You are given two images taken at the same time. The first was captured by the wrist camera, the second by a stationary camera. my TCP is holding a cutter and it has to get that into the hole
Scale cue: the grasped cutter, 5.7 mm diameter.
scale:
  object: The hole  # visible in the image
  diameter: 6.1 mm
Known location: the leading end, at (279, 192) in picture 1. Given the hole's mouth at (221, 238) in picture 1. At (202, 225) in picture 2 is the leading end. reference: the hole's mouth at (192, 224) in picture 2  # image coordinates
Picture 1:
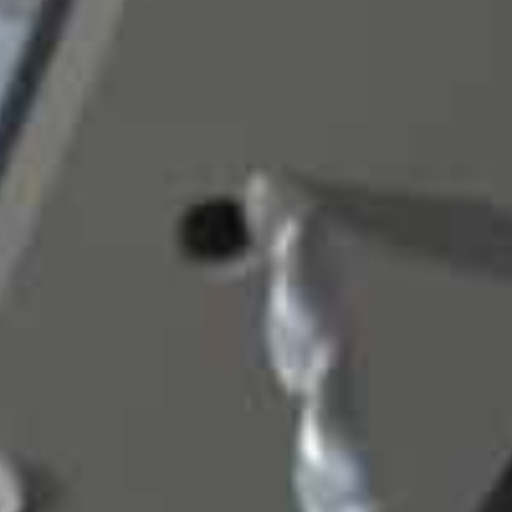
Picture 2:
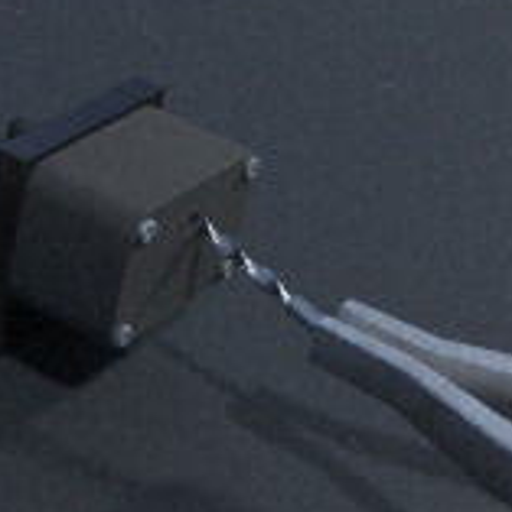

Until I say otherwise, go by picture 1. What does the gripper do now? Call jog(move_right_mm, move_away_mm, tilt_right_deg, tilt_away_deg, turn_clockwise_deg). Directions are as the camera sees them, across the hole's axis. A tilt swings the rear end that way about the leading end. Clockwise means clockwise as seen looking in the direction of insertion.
jog(-4.6, 4.0, -6, -13, 0)
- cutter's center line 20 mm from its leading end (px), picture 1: (317, 369)
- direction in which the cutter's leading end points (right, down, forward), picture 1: [-0.11, -0.76, 0.64]
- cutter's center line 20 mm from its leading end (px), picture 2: (252, 268)
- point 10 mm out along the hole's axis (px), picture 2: (221, 238)
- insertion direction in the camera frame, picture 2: [-0.81, -0.39, 0.44]
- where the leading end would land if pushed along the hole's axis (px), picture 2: (200, 224)
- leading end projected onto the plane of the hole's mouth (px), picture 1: (278, 188)
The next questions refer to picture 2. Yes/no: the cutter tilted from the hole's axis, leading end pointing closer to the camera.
no
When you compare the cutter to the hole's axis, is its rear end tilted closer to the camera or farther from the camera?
closer
